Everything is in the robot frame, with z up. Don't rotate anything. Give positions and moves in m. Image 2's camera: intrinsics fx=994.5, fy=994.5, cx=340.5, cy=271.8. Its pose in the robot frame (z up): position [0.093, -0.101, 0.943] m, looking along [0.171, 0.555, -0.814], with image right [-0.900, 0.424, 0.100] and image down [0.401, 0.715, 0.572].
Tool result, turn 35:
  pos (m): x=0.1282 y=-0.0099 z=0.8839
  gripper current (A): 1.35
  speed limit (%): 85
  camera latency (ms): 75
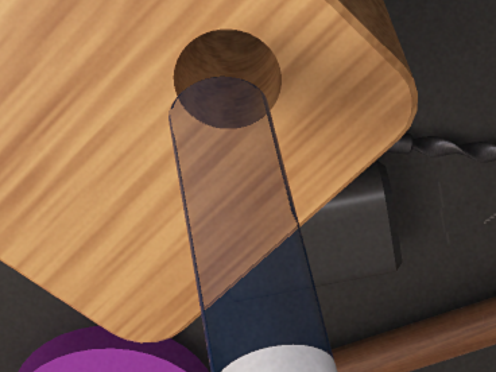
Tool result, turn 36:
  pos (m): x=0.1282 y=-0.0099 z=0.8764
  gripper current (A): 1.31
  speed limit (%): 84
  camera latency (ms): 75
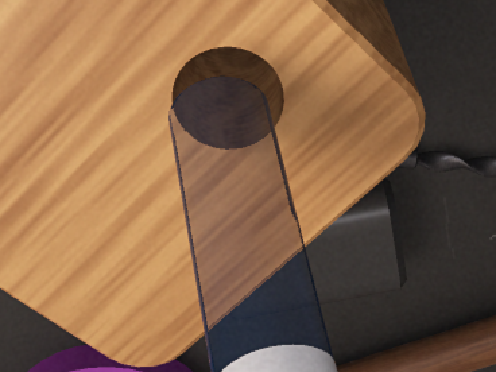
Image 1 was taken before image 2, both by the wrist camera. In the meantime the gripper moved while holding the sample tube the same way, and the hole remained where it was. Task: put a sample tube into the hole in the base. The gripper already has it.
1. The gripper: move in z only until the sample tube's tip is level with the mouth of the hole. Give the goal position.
x=0.1282 y=-0.0099 z=0.8720
